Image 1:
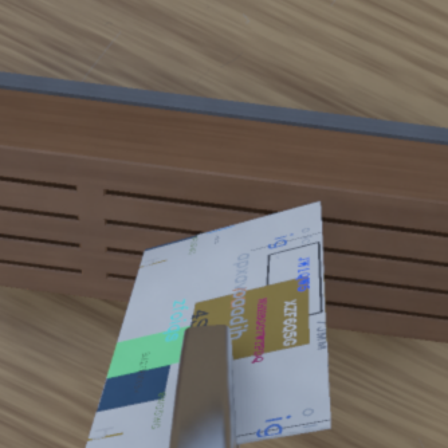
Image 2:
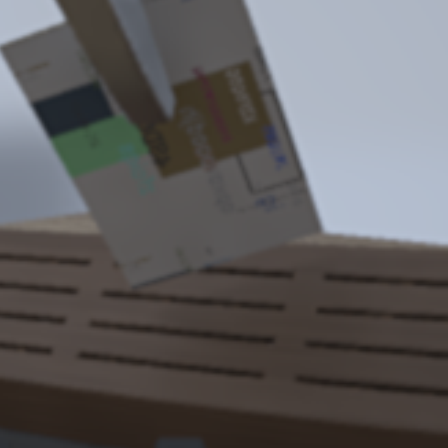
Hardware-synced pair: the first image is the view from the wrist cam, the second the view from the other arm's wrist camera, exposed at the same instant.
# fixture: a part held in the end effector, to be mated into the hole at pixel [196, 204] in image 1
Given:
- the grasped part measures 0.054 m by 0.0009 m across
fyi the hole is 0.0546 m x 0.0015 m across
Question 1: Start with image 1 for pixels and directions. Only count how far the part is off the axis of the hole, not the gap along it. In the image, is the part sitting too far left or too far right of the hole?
Right

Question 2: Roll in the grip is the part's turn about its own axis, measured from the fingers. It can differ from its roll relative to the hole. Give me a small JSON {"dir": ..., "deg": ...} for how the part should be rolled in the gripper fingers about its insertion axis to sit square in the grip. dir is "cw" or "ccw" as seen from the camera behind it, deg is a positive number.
{"dir": "cw", "deg": 14.8}

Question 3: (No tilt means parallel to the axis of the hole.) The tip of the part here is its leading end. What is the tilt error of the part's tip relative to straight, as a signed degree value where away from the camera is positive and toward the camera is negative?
+2.7°

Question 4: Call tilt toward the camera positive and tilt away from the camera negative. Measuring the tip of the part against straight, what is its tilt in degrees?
-2.7°

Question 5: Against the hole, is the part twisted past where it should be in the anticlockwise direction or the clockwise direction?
anticlockwise

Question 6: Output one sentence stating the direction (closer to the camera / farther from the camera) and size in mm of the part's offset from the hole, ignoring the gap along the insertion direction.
The part is 1.0 mm farther from the camera.

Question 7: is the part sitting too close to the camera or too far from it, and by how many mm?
too far from the camera, 1.0 mm
